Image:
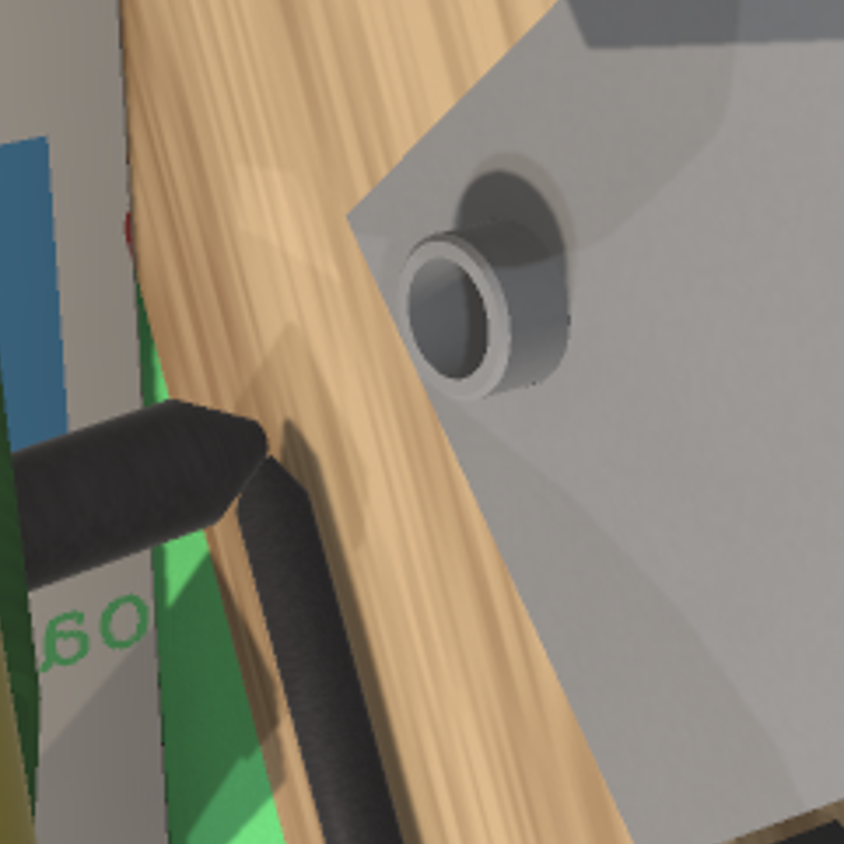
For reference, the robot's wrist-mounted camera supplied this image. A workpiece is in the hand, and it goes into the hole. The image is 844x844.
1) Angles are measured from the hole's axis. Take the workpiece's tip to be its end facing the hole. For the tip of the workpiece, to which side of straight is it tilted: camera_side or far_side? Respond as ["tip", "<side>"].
["tip", "camera_side"]
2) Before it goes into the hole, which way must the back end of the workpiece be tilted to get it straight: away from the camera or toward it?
The back end must be tilted 3° toward the camera.
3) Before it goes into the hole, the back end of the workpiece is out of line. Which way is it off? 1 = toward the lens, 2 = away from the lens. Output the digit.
2
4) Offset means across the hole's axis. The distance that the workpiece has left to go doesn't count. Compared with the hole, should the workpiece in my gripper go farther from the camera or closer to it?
It should go farther from the camera.
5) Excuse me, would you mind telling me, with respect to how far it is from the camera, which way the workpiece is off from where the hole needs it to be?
Too near the camera
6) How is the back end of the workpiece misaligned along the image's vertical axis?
Tilted down
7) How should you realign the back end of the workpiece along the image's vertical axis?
Tilt it up
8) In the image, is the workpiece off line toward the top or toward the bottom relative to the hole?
Toward the bottom
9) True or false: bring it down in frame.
False
